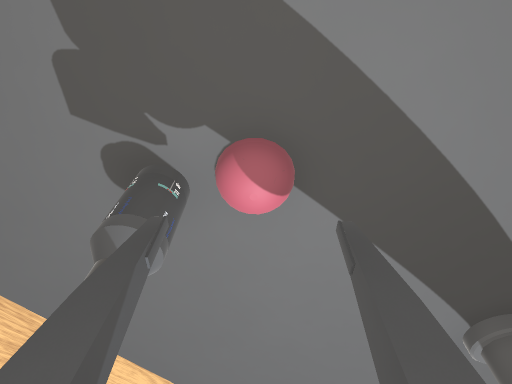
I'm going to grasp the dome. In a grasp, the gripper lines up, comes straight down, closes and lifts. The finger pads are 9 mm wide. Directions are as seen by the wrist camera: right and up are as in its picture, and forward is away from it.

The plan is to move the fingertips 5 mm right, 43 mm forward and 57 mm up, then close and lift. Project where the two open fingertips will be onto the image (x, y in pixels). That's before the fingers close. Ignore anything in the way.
[190, 143] and [327, 147]

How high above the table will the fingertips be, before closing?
13 mm

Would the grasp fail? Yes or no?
Yes

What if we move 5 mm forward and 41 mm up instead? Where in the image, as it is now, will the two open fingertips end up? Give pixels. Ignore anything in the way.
[170, 158] and [334, 162]

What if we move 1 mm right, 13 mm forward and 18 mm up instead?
[175, 193] and [333, 197]

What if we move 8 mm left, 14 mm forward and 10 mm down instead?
[162, 232] and [319, 237]

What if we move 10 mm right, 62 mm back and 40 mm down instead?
[147, 327] and [401, 335]

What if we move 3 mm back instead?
[166, 221] and [338, 225]

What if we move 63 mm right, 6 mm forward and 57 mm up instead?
[265, 135] and [429, 139]

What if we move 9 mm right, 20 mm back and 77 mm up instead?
[173, 92] and [362, 95]
